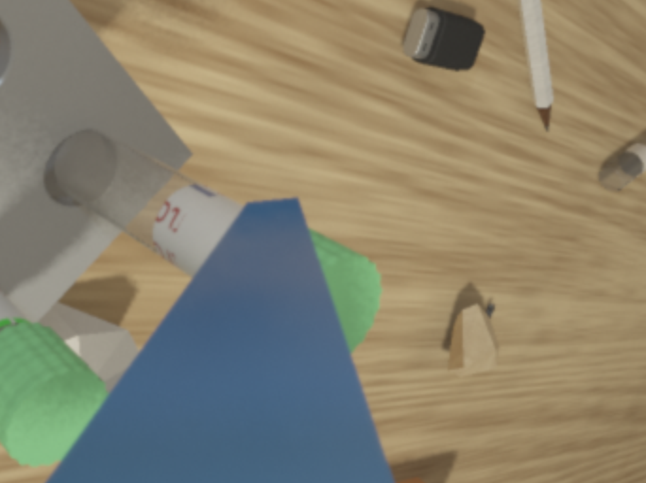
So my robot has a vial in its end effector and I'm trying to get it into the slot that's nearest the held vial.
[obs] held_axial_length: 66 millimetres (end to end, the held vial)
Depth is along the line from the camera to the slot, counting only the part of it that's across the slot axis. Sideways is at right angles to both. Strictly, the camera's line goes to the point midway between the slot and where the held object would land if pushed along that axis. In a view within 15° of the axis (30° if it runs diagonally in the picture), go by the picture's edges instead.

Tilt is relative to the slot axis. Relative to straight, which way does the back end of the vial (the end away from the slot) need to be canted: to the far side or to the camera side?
Far side
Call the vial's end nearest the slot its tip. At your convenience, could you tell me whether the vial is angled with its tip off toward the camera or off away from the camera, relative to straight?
Away
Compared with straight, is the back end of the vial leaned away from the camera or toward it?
Toward the camera
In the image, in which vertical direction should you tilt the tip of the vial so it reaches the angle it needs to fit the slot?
Up
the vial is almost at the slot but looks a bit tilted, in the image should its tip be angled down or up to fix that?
its tip should be angled up.
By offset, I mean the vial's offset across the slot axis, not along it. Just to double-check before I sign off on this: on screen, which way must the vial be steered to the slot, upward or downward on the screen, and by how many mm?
Downward, 1.4 mm
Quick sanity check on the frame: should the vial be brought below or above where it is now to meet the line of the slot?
Below
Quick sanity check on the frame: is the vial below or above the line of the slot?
Above
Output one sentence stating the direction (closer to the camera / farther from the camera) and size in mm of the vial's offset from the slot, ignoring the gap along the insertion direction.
The vial is 1.3 mm closer to the camera.
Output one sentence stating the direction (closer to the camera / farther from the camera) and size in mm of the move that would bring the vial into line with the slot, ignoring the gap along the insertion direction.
Move it 1.3 mm farther from the camera.
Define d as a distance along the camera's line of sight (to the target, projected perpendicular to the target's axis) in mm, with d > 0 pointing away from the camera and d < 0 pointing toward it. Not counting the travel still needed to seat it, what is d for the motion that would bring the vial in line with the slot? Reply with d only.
1.3
